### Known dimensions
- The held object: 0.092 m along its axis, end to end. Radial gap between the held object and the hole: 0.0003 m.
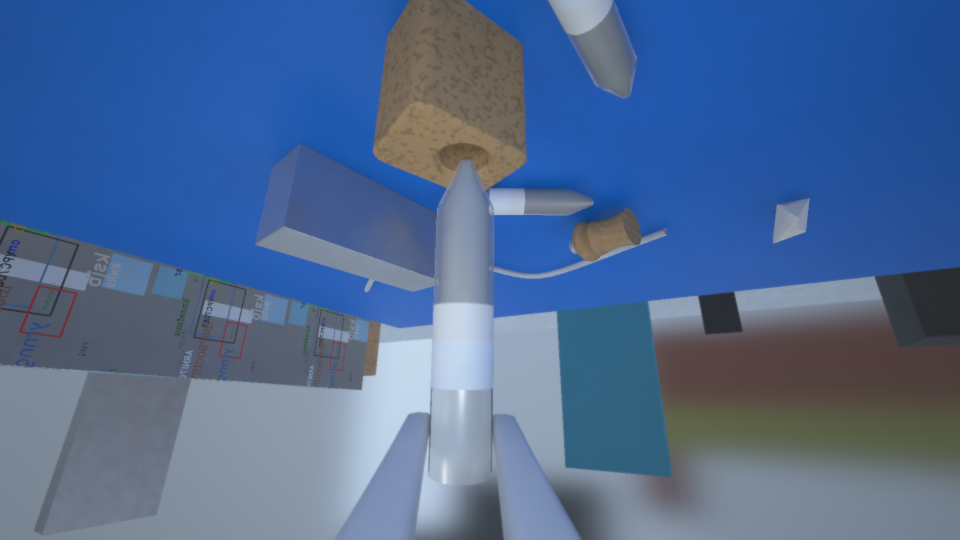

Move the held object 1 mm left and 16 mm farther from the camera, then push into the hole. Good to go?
Not yet. Swing the held object's rear end 9 deg closer to the camera, pivoting on its tip. Then make that move, and push it straight in.

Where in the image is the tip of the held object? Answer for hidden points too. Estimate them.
(466, 162)

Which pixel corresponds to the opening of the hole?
(463, 162)

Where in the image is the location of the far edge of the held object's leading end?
(466, 165)

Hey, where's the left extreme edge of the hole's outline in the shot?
(438, 161)

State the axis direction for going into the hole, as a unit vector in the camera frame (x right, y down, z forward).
[0.02, -0.94, 0.34]

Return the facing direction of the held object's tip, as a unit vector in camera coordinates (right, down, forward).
[0.02, -0.98, 0.19]

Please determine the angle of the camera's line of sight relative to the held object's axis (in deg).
63 deg

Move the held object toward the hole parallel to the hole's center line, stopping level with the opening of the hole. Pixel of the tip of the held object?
(467, 134)

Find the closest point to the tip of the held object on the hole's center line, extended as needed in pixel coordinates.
(462, 189)
